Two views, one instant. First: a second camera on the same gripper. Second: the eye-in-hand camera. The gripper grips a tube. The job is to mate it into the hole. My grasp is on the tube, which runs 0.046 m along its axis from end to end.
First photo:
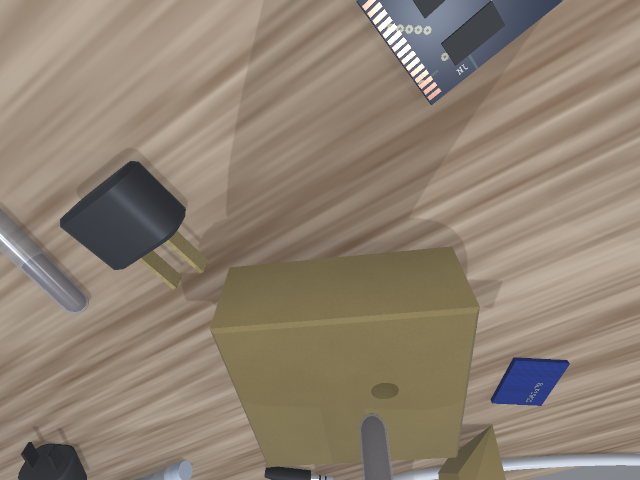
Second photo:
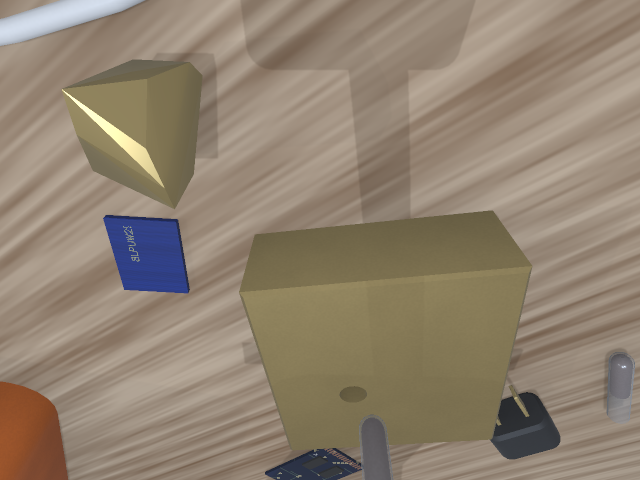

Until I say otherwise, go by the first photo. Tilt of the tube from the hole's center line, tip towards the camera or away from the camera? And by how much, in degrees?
0°
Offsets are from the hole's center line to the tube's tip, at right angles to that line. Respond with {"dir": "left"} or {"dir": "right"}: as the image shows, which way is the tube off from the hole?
{"dir": "left"}
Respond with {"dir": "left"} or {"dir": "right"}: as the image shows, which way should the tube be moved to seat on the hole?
{"dir": "right"}
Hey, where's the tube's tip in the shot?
(371, 415)
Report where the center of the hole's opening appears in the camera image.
(384, 391)
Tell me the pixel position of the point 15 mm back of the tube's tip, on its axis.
(376, 463)
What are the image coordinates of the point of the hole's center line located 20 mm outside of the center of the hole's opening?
(393, 450)
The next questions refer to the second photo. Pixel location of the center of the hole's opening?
(353, 394)
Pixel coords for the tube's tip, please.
(371, 416)
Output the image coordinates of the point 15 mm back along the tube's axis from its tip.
(376, 465)
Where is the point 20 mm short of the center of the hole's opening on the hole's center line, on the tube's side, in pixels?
(357, 453)
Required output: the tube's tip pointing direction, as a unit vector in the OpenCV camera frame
[0.01, -0.56, 0.83]
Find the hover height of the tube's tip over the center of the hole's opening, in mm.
8.5 mm
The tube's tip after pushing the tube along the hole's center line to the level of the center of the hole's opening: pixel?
(369, 393)
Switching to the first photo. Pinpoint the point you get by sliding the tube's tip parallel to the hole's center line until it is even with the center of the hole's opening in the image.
(369, 392)
